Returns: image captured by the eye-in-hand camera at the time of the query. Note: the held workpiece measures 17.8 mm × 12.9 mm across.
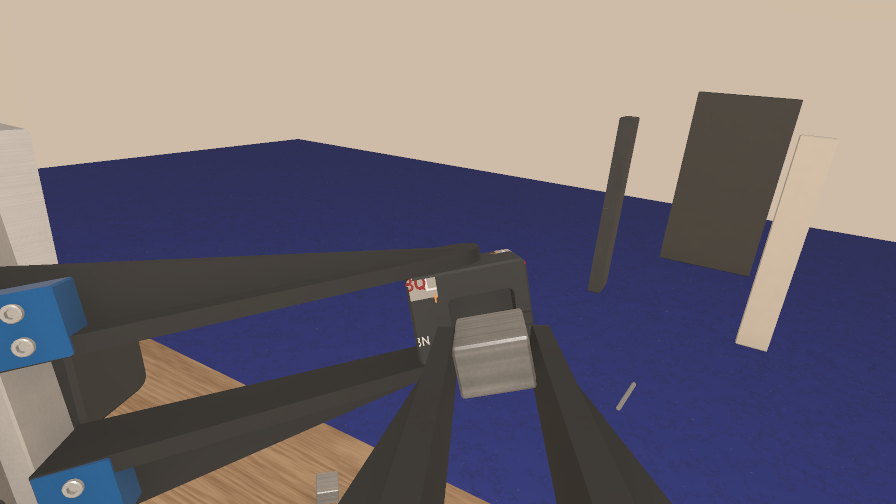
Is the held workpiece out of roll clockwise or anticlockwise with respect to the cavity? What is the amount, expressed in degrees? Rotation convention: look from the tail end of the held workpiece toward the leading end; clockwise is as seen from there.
2° anticlockwise
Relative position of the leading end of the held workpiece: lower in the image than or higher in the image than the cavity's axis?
Lower
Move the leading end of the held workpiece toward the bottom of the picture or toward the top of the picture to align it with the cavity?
Up
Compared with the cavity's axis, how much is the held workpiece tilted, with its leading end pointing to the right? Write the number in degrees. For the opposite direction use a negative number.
11
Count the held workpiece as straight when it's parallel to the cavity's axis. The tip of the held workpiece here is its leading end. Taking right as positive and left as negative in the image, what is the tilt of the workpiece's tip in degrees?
11°
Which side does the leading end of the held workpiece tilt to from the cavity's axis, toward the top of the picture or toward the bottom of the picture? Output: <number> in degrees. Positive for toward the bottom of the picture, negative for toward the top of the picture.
-1
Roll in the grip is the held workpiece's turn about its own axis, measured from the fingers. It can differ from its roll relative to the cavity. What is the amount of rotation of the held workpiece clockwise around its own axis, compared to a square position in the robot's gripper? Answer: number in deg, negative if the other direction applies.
-9
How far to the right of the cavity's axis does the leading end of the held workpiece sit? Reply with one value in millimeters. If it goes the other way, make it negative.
0.6
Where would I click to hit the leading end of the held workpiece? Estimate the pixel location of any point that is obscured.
[492, 335]
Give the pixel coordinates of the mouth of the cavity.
[484, 317]
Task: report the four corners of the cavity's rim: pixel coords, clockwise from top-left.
[447, 299], [513, 286], [519, 333], [455, 347]
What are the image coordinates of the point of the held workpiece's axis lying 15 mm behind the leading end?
[493, 357]
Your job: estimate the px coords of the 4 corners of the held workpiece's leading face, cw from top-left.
[458, 320], [519, 309], [526, 350], [466, 359]
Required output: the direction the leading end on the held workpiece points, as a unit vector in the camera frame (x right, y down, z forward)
[0.07, -0.20, 0.98]
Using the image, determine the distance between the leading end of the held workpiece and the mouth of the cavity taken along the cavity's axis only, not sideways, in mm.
8.5
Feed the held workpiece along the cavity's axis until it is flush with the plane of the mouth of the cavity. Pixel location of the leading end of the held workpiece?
[486, 325]
